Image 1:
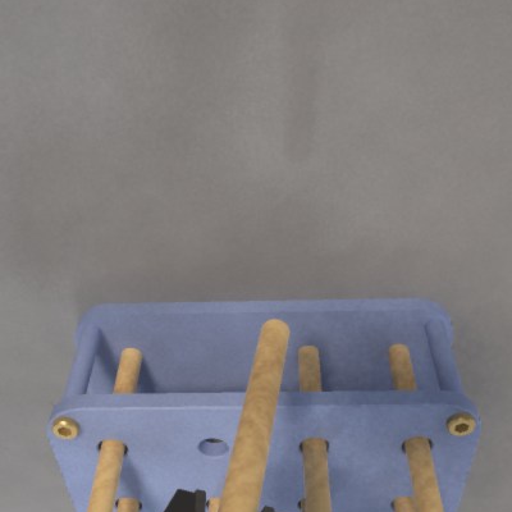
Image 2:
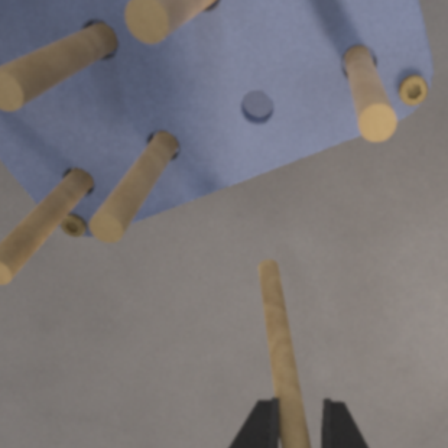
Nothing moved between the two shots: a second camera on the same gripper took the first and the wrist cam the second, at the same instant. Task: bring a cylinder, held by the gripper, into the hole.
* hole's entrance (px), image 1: (212, 448)
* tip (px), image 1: (275, 331)
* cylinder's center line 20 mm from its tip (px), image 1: (261, 396)
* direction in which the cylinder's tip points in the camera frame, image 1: [0.15, -0.57, 0.81]
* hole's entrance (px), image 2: (256, 107)
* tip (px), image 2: (268, 267)
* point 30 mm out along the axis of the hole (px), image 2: (239, 159)
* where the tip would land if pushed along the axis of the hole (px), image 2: (268, 263)
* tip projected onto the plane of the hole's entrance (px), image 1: (275, 325)
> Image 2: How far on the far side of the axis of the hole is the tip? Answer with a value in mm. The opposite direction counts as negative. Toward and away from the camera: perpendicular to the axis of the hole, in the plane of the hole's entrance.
40.1
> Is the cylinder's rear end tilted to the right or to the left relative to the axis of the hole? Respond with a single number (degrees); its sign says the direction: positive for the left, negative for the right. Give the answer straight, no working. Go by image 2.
-11
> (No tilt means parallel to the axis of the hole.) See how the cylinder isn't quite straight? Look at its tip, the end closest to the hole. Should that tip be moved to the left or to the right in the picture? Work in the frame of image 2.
Right
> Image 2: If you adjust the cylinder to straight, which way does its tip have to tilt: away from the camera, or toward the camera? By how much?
Away from the camera, 3 degrees
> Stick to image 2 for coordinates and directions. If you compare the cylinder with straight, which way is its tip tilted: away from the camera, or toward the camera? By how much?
Toward the camera, 3 degrees
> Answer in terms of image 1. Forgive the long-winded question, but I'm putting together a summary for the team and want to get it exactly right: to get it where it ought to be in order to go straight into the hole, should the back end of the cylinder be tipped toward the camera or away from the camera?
Away
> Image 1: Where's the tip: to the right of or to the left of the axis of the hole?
right
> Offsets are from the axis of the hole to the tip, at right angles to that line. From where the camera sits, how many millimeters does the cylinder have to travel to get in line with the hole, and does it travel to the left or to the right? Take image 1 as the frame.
12.4 mm, to the left
